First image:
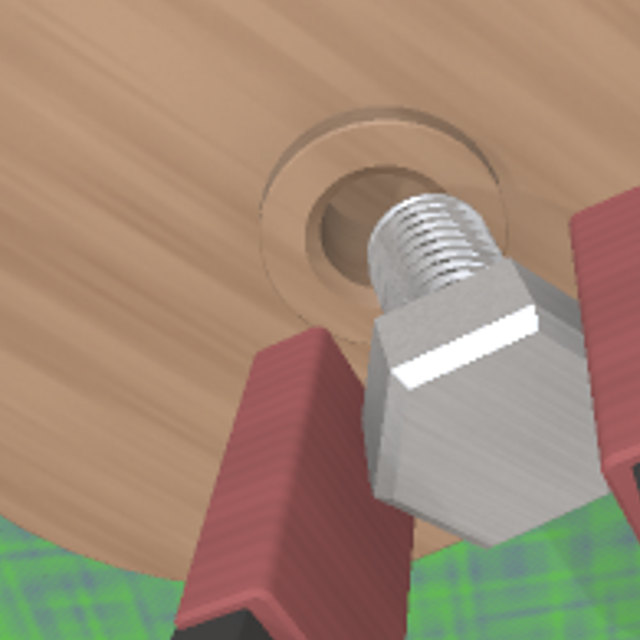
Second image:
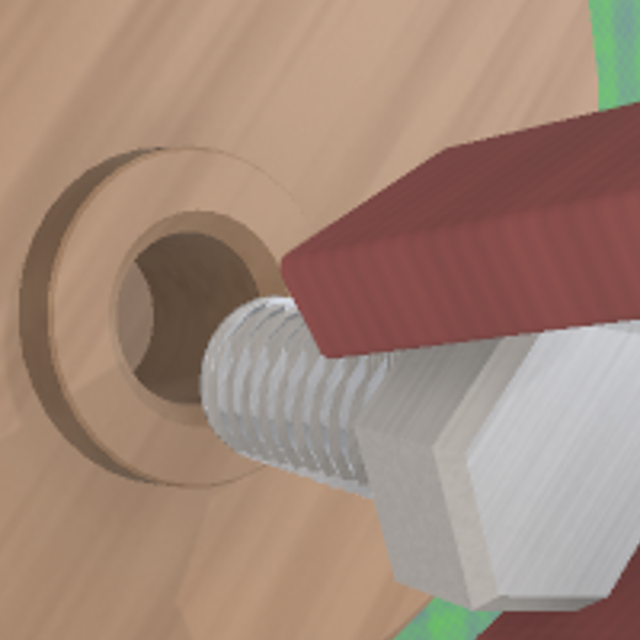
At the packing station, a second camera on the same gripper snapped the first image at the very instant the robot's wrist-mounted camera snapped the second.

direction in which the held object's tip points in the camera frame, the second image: [-0.71, -0.23, 0.66]
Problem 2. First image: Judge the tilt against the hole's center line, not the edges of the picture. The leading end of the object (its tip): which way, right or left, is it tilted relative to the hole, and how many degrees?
Left, 7°
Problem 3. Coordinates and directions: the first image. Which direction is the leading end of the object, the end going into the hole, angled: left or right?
left
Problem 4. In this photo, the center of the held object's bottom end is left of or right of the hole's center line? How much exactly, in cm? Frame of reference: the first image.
0.54 cm right
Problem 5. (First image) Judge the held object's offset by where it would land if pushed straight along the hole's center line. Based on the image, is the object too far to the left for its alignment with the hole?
No
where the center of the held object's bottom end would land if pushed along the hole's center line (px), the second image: (222, 372)
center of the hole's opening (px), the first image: (384, 239)
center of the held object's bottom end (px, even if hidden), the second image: (266, 376)
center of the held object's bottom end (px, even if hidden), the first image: (427, 248)
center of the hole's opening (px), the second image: (203, 319)
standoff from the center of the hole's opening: 0.71 cm
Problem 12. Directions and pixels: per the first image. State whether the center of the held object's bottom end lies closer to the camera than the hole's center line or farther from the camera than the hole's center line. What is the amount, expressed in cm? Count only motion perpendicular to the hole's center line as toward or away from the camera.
0.15 cm closer
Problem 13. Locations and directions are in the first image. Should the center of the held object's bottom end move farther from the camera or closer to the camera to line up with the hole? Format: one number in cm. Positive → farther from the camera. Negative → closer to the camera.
+0.15
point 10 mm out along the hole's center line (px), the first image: (387, 275)
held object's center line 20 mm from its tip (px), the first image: (462, 329)
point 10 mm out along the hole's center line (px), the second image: (265, 322)
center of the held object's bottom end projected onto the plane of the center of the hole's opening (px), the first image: (423, 223)
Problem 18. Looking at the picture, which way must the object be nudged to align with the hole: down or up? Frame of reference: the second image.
Up
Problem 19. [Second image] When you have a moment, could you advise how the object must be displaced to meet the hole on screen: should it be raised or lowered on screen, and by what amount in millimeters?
Raised, 5.0 mm
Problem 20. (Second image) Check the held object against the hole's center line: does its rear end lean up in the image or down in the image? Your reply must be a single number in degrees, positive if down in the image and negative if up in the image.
+7
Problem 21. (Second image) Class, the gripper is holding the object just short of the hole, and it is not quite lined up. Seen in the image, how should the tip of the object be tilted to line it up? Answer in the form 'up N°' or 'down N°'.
down 7°
